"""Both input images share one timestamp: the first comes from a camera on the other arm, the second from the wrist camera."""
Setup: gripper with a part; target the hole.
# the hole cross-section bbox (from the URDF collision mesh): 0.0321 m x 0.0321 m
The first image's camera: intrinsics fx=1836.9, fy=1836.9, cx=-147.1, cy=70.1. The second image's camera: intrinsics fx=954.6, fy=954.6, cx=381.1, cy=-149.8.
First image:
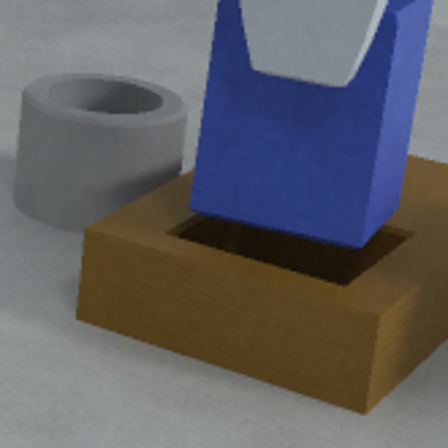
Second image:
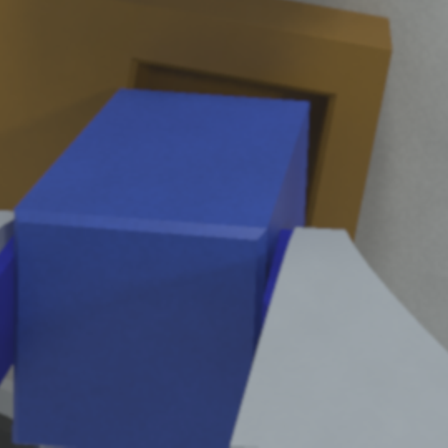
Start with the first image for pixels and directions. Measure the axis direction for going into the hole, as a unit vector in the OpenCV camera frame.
[-0.06, 0.96, 0.29]

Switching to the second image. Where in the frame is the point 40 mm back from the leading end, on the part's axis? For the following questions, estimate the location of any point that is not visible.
[137, 337]

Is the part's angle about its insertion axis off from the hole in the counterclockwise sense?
Yes.

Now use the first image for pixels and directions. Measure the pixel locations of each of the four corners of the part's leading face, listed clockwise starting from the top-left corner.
[195, 213], [240, 180], [390, 213], [355, 250]

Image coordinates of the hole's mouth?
[291, 233]

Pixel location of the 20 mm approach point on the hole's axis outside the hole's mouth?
[305, 128]

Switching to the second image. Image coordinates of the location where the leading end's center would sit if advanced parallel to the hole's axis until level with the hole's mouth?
[216, 172]

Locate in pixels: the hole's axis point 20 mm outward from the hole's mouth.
[197, 236]

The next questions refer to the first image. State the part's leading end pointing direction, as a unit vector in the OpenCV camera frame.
[-0.10, 0.97, 0.22]

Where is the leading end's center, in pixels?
[294, 213]

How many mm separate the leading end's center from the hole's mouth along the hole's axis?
3.8 mm

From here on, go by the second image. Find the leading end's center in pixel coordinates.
[212, 183]

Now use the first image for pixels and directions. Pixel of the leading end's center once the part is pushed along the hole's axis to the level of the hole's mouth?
[292, 233]

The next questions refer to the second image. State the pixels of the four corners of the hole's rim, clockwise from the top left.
[136, 64], [330, 98], [295, 278], [105, 246]

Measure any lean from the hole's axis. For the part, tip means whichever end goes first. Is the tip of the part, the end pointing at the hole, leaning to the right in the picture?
Yes

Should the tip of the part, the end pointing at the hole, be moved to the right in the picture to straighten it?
No

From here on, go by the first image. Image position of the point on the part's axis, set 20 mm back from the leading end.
[311, 105]

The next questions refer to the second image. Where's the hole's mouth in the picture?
[217, 173]

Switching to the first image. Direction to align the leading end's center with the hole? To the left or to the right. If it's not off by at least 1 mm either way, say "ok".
ok
